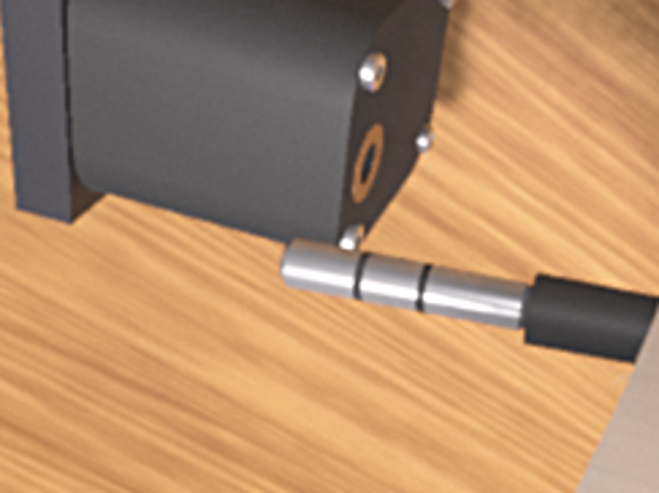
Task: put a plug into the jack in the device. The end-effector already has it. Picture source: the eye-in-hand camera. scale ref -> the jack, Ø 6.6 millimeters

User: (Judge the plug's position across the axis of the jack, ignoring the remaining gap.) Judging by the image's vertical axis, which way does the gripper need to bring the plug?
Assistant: Up

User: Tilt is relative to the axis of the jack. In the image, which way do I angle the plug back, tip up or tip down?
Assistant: Tip up

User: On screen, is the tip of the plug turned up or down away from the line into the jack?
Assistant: down

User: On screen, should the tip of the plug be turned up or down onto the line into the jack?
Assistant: up

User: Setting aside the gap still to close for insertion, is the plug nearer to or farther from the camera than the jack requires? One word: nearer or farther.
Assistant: nearer

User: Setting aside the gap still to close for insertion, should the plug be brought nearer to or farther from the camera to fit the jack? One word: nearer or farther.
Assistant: farther
